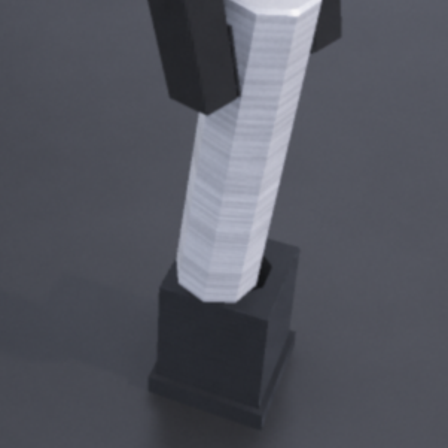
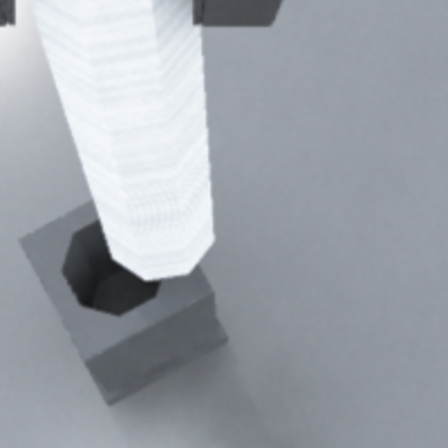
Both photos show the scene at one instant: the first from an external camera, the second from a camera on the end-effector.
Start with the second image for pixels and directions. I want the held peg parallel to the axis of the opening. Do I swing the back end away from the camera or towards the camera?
towards

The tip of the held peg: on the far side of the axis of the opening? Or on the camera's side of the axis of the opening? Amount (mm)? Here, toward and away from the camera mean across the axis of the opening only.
1 mm to the far side

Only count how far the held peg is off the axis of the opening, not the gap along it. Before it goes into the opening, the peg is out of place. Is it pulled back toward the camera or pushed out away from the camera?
Pushed out

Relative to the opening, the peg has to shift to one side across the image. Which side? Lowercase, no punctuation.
left

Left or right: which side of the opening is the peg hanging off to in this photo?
right

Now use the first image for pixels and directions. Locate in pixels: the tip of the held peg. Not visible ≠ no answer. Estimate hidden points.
(215, 274)

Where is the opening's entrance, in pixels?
(231, 266)

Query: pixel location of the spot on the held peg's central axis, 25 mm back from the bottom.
(226, 214)

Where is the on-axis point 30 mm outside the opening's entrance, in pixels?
(237, 190)

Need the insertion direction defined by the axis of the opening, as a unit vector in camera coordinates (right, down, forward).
[0.03, 0.81, 0.59]

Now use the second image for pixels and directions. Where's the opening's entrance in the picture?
(114, 264)

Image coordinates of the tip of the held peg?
(160, 232)

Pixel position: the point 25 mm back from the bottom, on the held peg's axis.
(149, 173)

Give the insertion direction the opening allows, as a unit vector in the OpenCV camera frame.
[0.09, 0.16, 0.98]

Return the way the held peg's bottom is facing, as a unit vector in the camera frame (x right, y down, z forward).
[0.09, 0.27, 0.96]

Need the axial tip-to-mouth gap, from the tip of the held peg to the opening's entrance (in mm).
7

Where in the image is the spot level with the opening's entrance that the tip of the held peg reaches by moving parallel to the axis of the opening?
(163, 243)

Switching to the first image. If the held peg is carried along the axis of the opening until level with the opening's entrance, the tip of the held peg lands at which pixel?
(213, 291)

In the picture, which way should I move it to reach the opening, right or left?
right

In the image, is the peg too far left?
Yes

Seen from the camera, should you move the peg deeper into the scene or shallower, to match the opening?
Deeper

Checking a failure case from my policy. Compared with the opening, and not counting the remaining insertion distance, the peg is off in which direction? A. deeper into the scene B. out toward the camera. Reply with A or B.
B
